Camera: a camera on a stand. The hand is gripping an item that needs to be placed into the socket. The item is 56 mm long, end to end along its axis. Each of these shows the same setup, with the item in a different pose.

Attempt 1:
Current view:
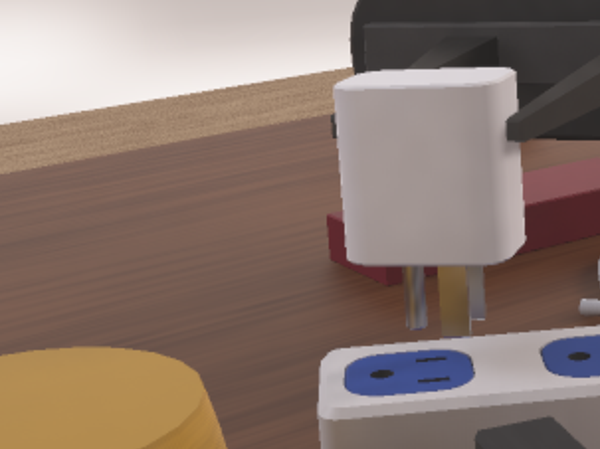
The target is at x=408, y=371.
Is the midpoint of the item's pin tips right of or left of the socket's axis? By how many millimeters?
Right, 8 mm
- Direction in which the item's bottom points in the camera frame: [0.06, 0.98, 0.18]

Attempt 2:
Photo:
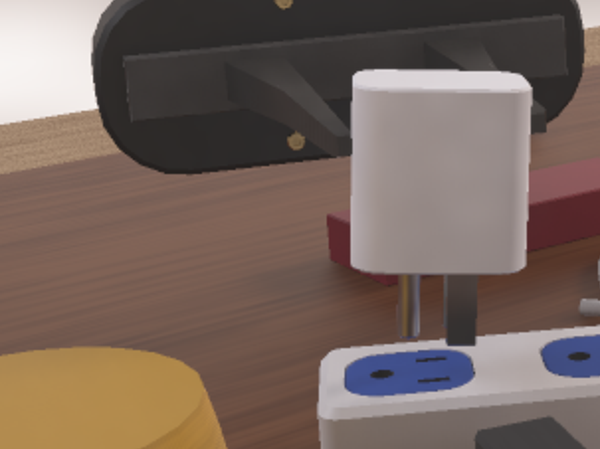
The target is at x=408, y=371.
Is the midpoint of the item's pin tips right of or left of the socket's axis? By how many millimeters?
Right, 6 mm
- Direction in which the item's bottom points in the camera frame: [-0.03, 0.98, 0.20]

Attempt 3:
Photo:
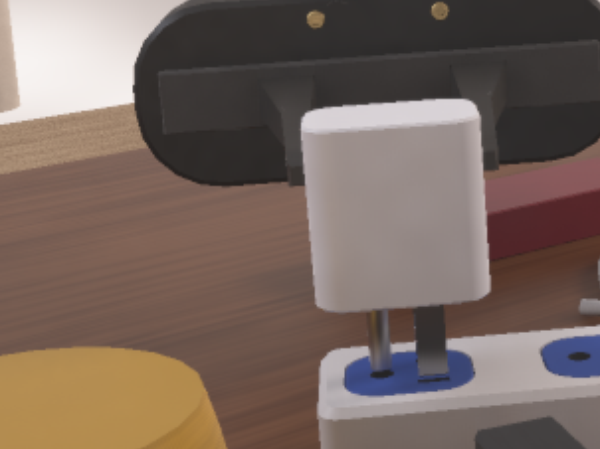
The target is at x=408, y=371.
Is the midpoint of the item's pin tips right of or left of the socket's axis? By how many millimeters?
0 mm
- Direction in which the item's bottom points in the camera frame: [0.06, 0.98, 0.21]

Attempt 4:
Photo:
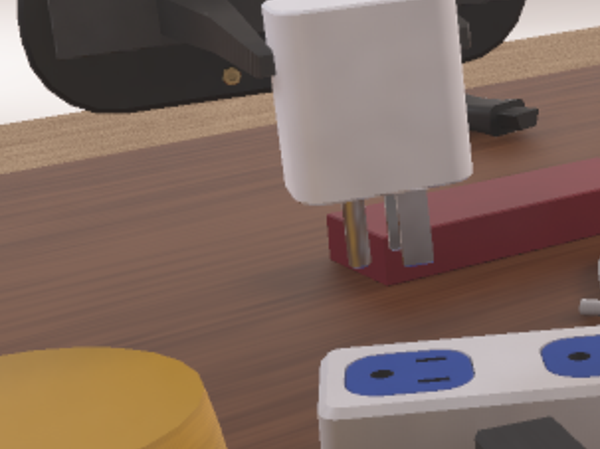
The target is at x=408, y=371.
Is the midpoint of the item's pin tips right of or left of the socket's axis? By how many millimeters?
Left, 3 mm
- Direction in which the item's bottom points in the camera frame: [0.09, 0.97, 0.24]

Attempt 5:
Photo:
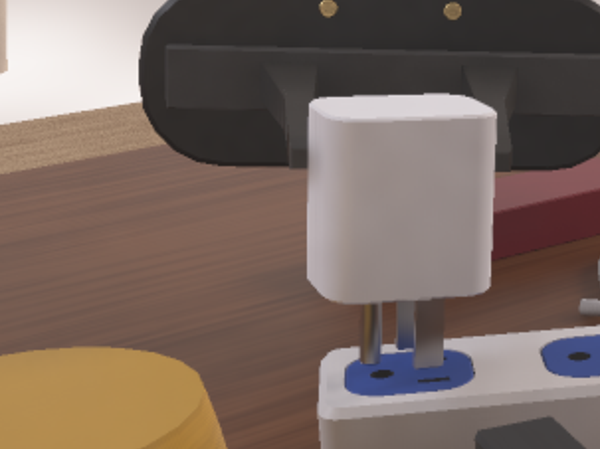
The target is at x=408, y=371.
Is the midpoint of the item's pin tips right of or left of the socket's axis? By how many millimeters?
Left, 3 mm
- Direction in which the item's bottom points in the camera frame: [-0.04, 0.98, 0.20]

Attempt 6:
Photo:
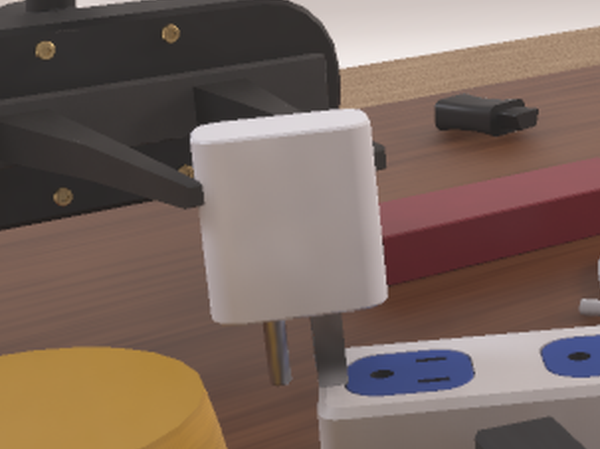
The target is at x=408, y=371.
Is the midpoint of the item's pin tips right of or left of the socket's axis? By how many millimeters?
Left, 22 mm
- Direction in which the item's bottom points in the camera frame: [0.08, 0.98, 0.18]

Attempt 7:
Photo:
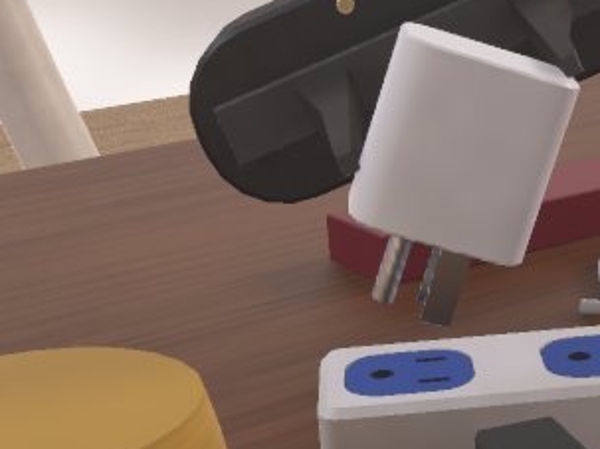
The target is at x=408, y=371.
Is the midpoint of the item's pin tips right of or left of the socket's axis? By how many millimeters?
Right, 1 mm
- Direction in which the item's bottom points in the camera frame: [-0.31, 0.94, 0.18]

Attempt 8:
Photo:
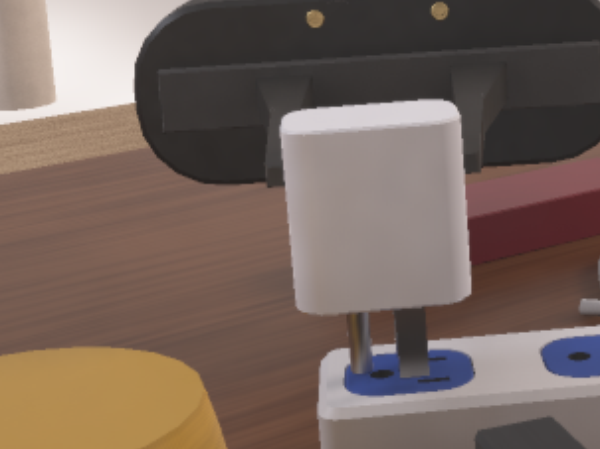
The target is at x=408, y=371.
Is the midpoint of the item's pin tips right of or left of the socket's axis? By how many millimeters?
Left, 4 mm
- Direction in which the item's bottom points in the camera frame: [0.06, 0.98, 0.21]
